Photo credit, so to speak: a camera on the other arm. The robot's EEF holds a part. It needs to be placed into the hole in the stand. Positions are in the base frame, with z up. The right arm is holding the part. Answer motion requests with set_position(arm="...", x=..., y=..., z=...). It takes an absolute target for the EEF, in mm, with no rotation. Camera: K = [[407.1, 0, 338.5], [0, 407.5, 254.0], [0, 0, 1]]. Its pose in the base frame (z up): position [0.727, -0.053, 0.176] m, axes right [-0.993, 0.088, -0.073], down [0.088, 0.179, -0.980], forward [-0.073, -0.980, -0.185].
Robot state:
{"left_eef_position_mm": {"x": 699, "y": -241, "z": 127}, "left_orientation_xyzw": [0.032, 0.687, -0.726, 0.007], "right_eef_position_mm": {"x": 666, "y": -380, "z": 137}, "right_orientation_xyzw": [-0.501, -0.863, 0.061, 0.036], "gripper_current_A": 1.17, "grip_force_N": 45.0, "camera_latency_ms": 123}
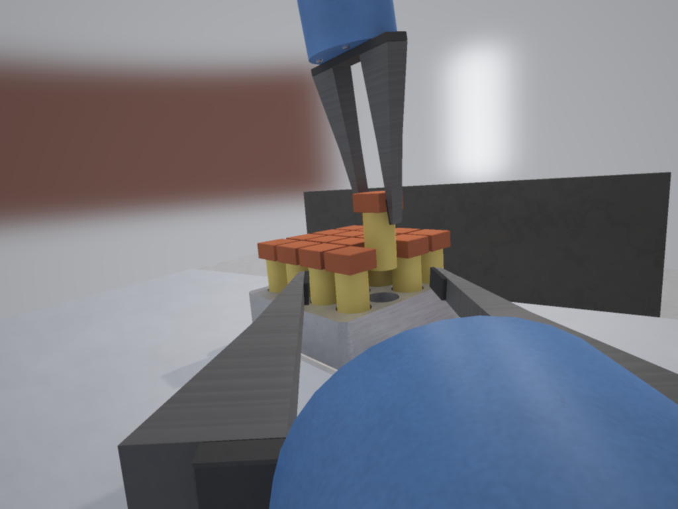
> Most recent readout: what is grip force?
45.0 N

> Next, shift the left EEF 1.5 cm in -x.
set_position(arm="left", x=684, y=-241, z=127)
